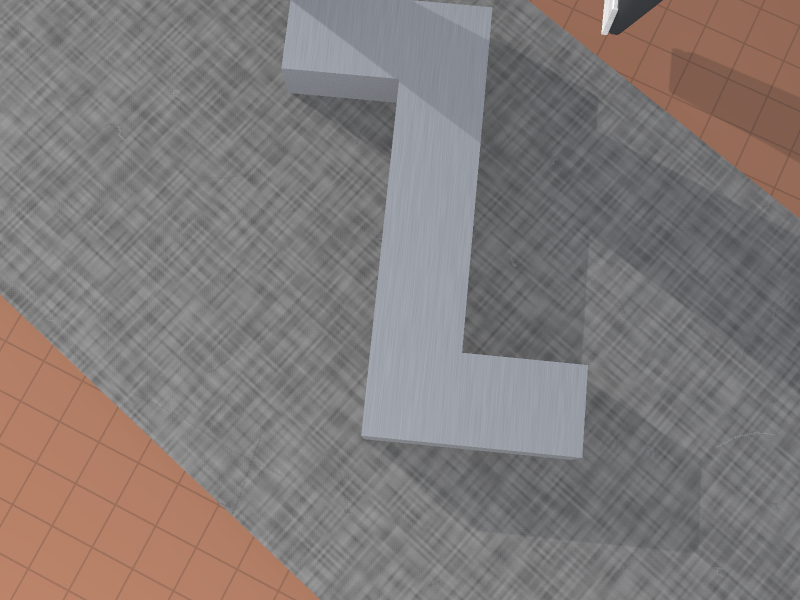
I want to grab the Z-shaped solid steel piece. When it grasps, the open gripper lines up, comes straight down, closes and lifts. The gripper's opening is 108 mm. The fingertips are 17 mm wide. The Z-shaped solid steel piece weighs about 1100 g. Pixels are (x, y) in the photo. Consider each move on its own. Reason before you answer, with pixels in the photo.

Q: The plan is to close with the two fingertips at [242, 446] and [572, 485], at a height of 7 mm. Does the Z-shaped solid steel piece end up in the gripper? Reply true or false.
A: Way in: clear.
The fingers overlap it by 13 mm from their tips.
They only catch its edge, so the first finger pushes it aside.
Answer: false

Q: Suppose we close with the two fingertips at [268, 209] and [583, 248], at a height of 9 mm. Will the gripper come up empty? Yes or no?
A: Way in: clear.
The fingers overlap it by 12 mm from their tips.
Width at the pads: 29 mm
Once gripped, the pads press on it head-on.
Weight: about 1100 g
Center of mass: [429, 220], 2 mm horizontally from the middle of where it's gripped
The pads can hold that.
Answer: No

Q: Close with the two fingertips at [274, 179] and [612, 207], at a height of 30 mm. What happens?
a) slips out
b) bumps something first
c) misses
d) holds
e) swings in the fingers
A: Way in: clear.
Between the pads: nothing. They close 9 mm short of it.
Answer: c

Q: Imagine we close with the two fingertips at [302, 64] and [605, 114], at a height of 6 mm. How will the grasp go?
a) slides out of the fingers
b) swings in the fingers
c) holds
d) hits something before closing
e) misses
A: Way in: a finger hits the Z-shaped solid steel piece at [292, 68].
Answer: d

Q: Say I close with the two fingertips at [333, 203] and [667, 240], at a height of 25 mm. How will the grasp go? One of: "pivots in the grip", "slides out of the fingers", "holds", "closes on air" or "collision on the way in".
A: Way in: clear.
Between the pads: nothing. They close 4 mm short of it.
Answer: closes on air
